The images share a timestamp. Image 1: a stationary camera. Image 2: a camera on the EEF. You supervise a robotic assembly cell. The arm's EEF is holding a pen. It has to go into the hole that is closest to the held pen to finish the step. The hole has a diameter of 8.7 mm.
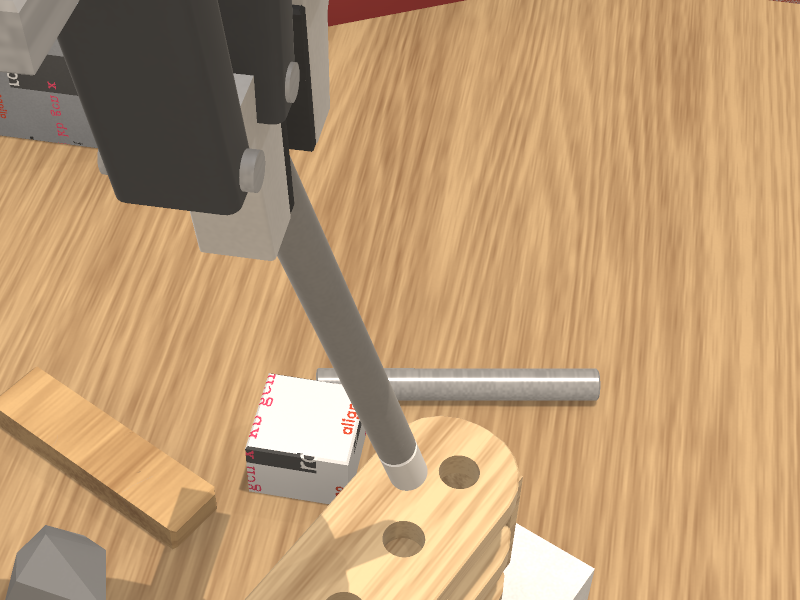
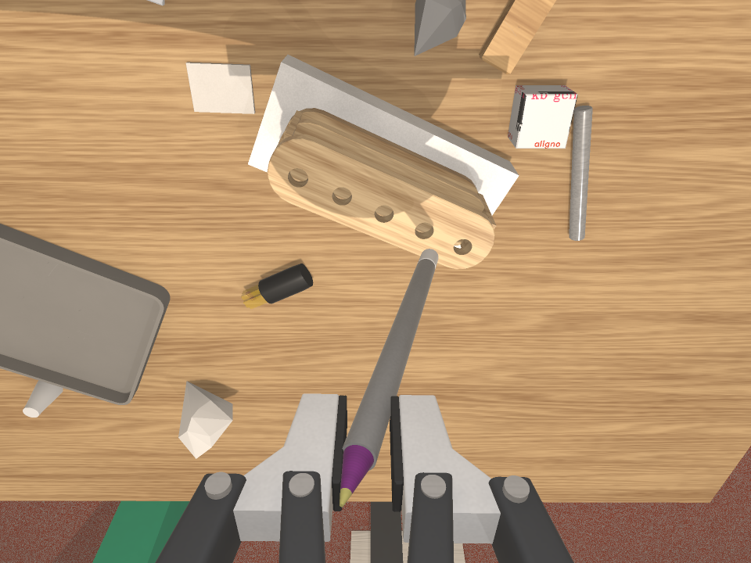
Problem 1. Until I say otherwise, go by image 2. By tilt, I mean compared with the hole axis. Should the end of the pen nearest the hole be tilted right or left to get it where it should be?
left
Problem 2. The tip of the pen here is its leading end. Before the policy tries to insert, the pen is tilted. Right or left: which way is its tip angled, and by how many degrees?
Right, 11 degrees
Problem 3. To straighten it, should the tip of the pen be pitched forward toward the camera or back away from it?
The tip should be pitched forward toward the camera.
